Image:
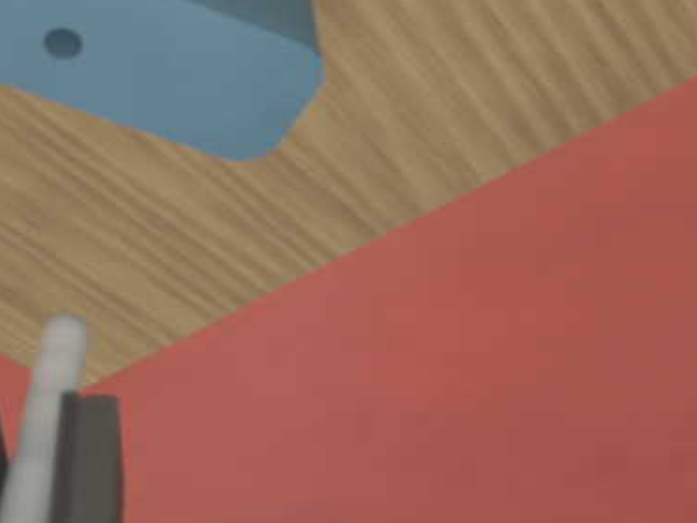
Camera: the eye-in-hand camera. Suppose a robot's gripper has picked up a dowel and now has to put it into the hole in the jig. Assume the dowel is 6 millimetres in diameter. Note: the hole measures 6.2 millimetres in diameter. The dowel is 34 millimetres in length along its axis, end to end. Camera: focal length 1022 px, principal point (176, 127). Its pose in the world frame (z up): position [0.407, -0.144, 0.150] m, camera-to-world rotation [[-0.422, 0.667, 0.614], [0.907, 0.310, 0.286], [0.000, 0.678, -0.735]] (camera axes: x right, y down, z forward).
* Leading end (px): (69, 317)
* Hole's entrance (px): (63, 43)
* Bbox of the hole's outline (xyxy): [43, 28, 82, 59]
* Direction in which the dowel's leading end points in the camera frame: [0.11, -0.71, 0.69]
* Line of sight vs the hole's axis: 38 deg
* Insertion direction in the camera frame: [0.00, -0.68, 0.74]
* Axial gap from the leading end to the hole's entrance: 49 mm
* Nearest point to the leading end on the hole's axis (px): (30, 293)
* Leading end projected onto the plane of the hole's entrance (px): (92, 68)
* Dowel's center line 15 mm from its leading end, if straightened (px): (59, 424)

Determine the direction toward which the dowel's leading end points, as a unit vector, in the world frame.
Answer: [-0.10, 0.08, -0.99]

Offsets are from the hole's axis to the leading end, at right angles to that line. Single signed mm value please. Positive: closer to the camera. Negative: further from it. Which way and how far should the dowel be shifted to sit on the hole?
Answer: 4

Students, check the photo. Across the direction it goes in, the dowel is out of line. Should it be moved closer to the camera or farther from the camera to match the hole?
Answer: Closer

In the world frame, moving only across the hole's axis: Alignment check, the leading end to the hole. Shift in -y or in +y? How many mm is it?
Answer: 6 mm -y

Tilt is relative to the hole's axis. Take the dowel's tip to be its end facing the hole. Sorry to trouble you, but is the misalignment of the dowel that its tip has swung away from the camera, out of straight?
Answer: No

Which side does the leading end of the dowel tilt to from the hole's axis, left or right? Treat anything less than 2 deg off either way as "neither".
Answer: Right

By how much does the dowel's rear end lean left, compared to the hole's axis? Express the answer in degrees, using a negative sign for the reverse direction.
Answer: 6
